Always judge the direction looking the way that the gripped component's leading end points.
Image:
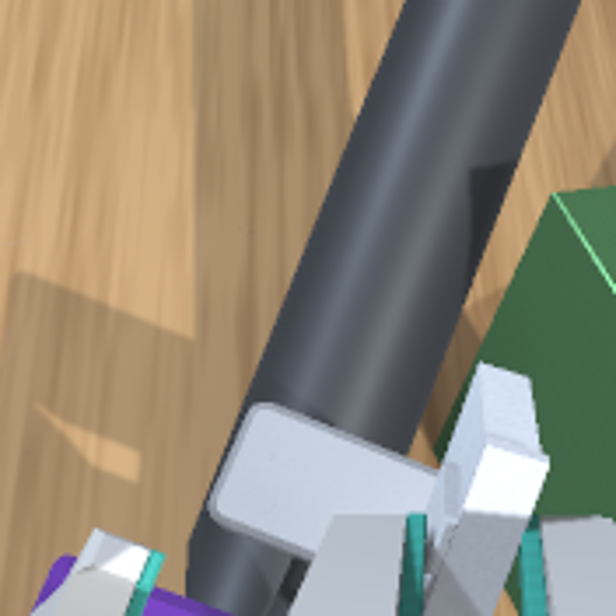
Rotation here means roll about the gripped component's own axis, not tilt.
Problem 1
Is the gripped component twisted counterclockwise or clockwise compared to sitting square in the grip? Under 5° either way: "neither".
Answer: Clockwise
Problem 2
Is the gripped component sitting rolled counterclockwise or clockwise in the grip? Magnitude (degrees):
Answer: Clockwise, 17.6°
